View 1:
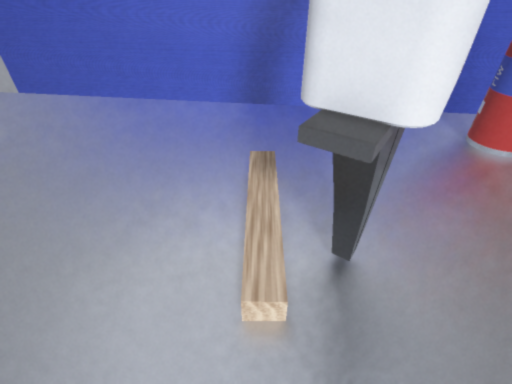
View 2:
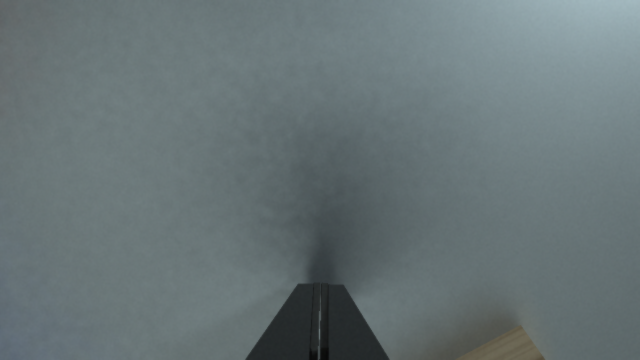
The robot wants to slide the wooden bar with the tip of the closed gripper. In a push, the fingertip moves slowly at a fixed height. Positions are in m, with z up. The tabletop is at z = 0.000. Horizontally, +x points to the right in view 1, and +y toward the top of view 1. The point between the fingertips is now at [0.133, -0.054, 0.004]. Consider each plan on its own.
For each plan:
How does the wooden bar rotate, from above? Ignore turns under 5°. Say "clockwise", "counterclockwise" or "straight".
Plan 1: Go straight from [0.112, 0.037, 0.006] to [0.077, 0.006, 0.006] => counterclockwise
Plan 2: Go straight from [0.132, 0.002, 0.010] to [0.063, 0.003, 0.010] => counterclockwise
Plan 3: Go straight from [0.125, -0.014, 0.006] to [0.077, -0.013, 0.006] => counterclockwise
